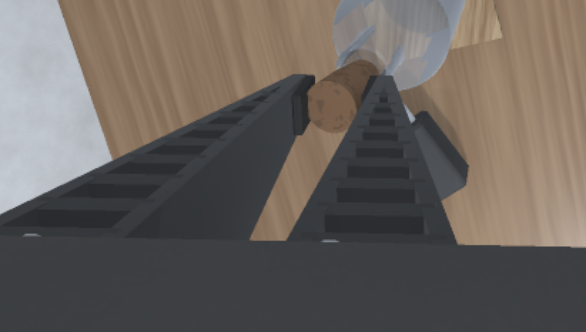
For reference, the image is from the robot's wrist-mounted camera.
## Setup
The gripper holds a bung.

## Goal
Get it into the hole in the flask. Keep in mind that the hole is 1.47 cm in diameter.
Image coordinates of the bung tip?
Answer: (363, 77)
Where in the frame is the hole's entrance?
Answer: (362, 71)
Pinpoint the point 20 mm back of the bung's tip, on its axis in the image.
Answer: (335, 102)
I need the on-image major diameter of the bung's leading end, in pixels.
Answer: 37 px
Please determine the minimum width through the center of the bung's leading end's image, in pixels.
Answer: 33 px
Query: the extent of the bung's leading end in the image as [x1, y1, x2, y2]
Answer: [346, 59, 380, 95]
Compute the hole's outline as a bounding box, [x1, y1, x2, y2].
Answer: [339, 49, 385, 93]
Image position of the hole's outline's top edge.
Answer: (361, 49)
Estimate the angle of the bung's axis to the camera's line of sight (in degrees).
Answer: 30.1°
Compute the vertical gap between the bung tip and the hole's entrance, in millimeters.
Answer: 4 mm
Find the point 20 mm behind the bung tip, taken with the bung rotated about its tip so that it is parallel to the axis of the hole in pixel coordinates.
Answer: (345, 103)
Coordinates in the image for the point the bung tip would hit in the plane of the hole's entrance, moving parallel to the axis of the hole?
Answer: (366, 73)
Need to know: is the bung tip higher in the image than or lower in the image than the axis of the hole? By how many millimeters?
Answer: lower, 1 mm
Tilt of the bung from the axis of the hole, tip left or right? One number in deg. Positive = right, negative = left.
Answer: 7.8
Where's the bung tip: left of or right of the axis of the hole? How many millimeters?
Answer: right, 1 mm
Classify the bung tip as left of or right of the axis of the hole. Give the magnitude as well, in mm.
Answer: right, 1 mm
